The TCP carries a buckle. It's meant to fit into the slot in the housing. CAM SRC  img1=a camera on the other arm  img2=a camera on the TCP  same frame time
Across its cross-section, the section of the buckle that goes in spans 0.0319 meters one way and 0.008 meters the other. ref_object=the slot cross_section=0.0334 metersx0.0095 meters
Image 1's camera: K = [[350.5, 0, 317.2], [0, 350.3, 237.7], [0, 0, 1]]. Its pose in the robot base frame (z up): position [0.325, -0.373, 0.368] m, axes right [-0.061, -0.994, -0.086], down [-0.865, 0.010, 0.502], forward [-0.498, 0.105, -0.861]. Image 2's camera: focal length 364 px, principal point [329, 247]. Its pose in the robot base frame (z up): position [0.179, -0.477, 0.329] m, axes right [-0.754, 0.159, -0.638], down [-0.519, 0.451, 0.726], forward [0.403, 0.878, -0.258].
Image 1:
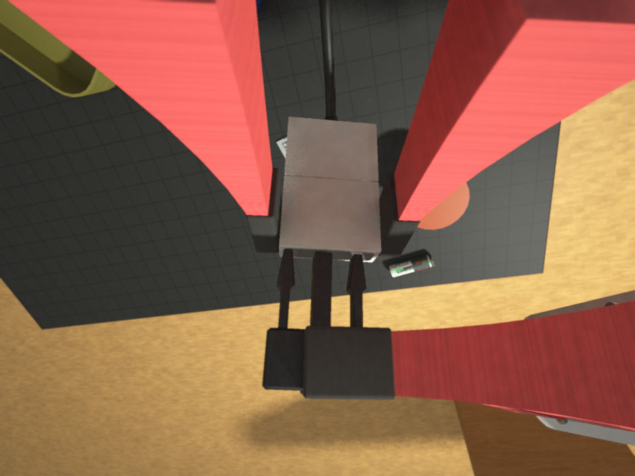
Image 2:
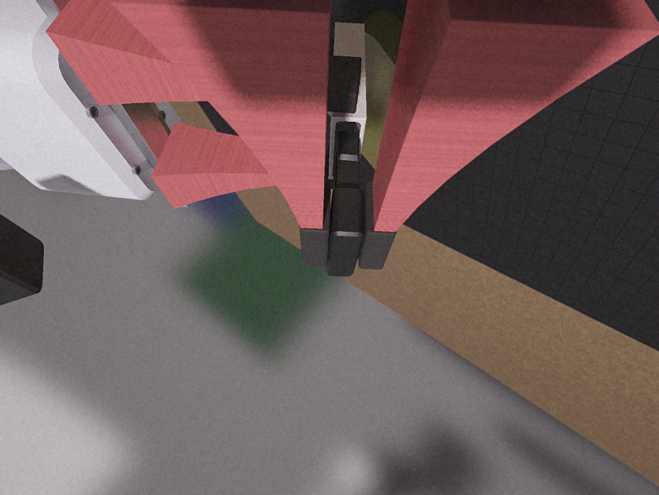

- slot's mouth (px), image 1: [328, 254]
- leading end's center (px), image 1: [322, 255]
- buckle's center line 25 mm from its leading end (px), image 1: [320, 323]
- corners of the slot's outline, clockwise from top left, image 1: [283, 247], [375, 253], [369, 261], [283, 256]
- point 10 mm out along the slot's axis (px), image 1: [328, 281]
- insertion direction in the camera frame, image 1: [0.03, -0.93, 0.36]
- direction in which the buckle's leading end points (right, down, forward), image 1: [0.03, -0.93, 0.37]
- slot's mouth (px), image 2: [345, 152]
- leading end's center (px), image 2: [345, 157]
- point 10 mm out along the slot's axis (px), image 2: [345, 172]
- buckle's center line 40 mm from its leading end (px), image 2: [343, 243]
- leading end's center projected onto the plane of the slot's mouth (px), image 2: [345, 156]
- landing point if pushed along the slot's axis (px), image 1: [322, 254]
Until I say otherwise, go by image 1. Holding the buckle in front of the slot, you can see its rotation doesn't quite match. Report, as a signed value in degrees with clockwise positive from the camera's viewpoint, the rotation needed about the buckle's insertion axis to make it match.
-2 degrees
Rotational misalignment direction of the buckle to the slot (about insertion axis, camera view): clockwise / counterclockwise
clockwise
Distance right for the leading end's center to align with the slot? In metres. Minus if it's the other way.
0.0024
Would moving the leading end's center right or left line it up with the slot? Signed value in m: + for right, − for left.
0.0024
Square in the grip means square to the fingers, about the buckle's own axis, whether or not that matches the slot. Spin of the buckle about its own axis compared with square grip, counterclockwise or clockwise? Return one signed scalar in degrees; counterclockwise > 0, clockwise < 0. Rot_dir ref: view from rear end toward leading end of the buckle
-2
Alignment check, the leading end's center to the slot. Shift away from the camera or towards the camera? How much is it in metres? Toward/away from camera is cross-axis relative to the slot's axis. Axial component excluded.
away, 0.0002 m
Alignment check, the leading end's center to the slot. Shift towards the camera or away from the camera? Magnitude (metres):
away, 0.0002 m
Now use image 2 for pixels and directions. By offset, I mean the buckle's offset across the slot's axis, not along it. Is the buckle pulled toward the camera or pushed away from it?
pushed
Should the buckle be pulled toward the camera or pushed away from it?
pulled
